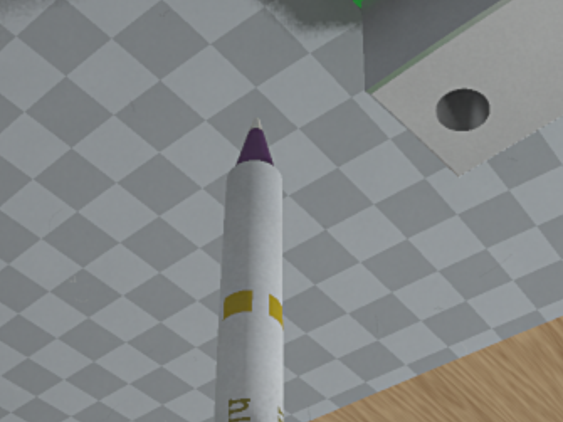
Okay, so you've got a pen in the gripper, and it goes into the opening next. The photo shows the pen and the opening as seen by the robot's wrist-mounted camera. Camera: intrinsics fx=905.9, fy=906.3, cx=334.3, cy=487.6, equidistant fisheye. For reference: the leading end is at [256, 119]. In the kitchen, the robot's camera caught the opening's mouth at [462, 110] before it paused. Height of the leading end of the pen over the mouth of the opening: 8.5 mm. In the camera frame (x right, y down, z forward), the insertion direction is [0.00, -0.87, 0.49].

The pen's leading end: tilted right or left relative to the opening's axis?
left
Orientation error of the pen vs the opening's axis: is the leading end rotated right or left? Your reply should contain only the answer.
left
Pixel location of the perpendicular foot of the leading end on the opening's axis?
[466, 133]
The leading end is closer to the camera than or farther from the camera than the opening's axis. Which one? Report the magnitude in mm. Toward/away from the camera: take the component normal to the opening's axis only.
closer, 6 mm
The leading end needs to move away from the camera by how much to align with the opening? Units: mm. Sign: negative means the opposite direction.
+6
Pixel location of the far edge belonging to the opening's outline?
[461, 131]
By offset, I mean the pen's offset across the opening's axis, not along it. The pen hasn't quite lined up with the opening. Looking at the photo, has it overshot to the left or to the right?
It has overshot to the left.
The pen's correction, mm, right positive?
44 mm
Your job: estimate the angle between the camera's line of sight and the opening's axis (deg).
37°
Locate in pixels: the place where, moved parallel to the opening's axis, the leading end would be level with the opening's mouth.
[258, 96]
